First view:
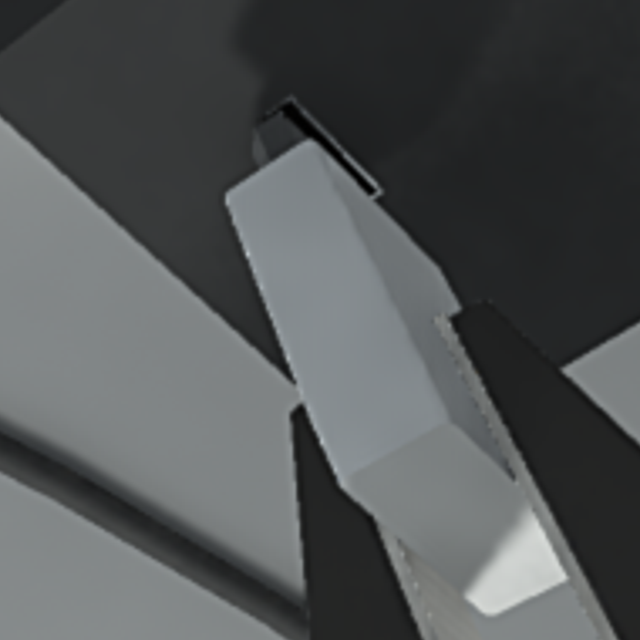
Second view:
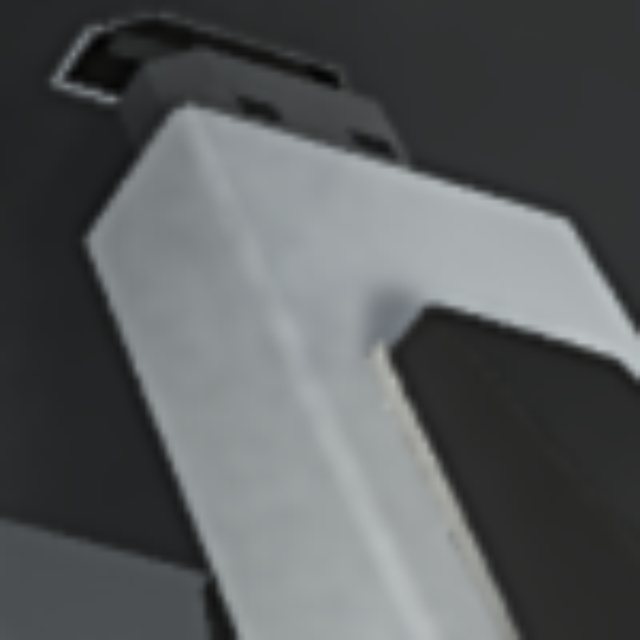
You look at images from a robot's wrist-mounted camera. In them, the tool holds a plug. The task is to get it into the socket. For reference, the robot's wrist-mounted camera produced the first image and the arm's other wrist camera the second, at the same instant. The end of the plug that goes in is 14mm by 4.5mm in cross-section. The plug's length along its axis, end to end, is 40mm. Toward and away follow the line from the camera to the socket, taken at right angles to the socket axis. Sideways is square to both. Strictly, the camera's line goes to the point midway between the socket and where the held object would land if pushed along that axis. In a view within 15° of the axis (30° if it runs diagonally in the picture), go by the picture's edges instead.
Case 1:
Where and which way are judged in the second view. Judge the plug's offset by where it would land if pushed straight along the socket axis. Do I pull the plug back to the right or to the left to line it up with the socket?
left

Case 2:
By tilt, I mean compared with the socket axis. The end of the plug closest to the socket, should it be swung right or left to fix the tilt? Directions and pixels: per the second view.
It should be swung right.

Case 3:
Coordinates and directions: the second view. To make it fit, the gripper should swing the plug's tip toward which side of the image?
Right

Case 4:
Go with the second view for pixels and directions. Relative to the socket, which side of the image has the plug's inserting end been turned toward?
Left
